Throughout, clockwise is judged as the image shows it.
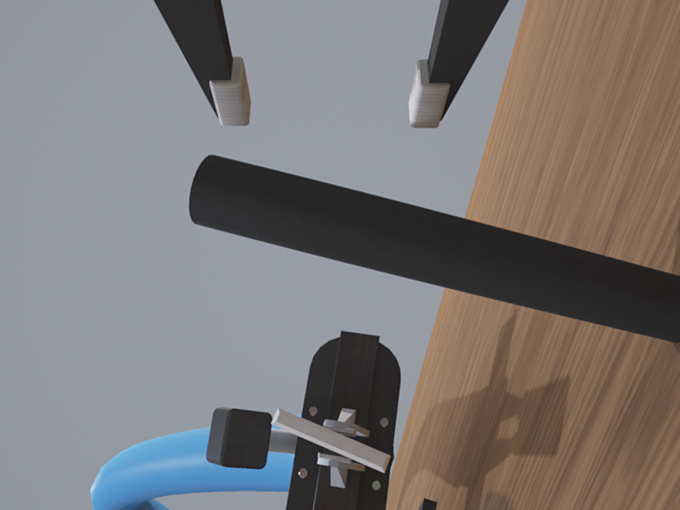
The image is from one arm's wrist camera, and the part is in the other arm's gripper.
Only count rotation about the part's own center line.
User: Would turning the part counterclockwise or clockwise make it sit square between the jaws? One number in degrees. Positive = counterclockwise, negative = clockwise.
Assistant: 13
